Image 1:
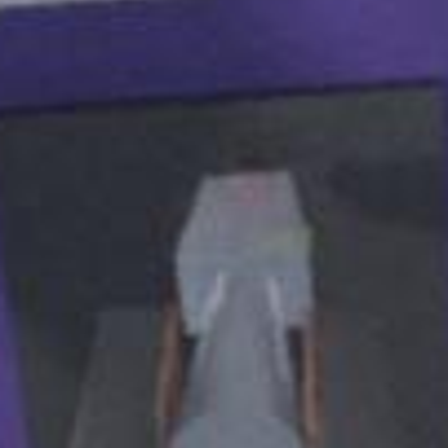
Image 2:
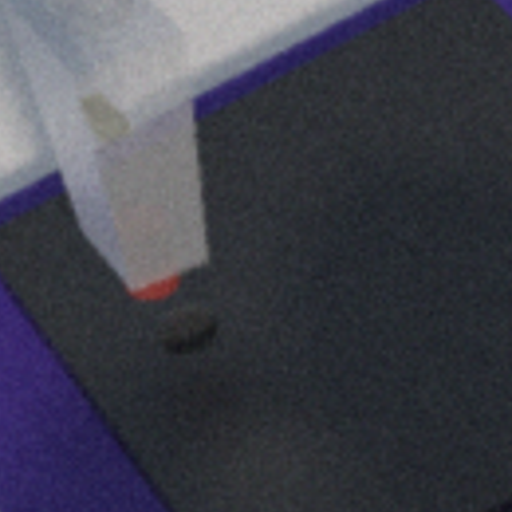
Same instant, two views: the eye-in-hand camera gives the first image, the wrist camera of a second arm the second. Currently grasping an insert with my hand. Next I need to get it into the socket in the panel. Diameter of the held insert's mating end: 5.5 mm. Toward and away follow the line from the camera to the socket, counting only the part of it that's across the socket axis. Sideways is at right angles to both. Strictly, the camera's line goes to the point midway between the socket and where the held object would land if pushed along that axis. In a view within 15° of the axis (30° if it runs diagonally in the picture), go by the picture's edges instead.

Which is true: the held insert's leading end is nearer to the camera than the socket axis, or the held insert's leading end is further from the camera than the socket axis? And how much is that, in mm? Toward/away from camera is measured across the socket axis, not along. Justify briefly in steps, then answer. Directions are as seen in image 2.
Image 2: tip at (152, 282), socket at (187, 329)
Image 1: tip at (250, 187), socket at (257, 181)
Let g be the gap along the axis, d the offset away from image 2's camera, and s the offset to the right in image 2
s ≈ -1.2 mm
In image 2 it looks 5.6 mm out along the axis: 0.68 g + 0.74 d = 5.6
In image 1 it looks -0.5 mm across the axis (right is positive): 0.95 d + 0.31 s = -0.5
Solving: g = 8.4 mm, d = -0.1 mm
Answer: nearer, 0.1 mm
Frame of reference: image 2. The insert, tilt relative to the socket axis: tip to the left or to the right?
left
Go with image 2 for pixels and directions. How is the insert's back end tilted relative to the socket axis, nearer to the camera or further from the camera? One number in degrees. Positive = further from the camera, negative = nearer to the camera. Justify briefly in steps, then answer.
If it were straight, the insert would be seen about 44° from end-on
It's seen about 51° from end-on
Its back end leans 51 - 44 = 7° further from the camera, so its tip points nearer to the camera
Answer: 7
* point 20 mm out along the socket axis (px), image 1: (240, 218)
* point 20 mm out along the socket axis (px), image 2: (129, 198)
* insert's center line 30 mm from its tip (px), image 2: (93, 24)
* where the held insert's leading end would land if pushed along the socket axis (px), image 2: (176, 335)
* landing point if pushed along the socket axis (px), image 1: (257, 173)
